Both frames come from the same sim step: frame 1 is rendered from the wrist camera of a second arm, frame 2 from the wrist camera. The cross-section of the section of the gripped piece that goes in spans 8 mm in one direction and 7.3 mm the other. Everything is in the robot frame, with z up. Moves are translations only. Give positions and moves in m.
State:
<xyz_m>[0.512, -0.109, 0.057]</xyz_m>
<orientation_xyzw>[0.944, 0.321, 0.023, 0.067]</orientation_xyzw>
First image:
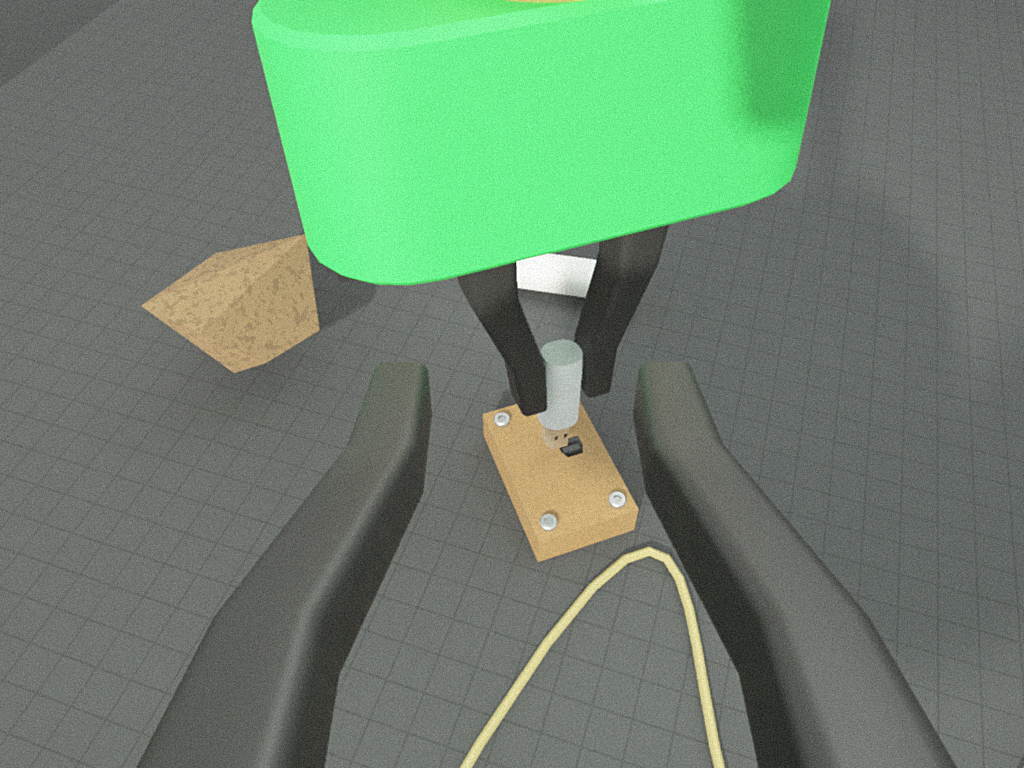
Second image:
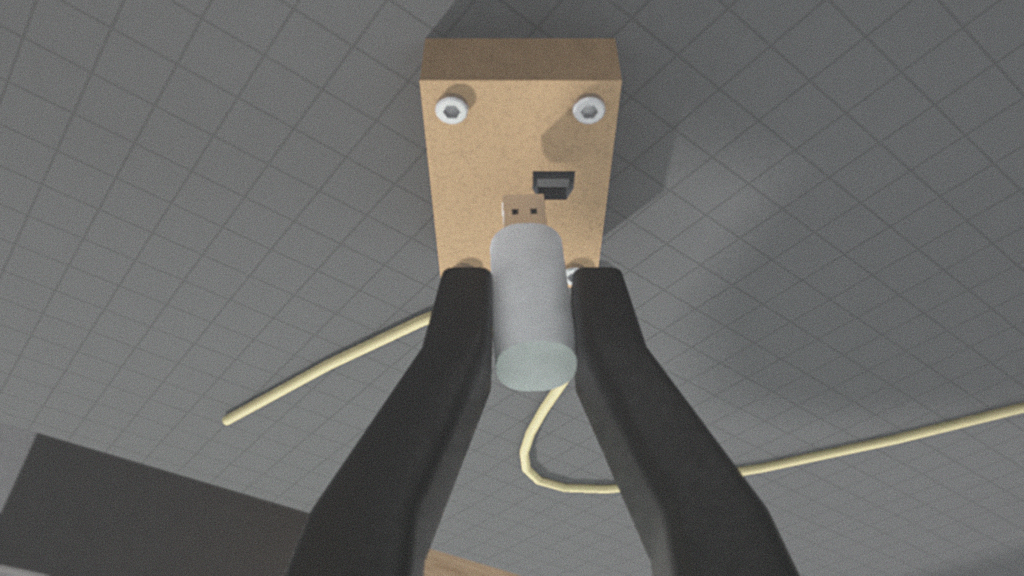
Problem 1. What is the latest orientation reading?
[0.944, 0.321, 0.023, 0.067]
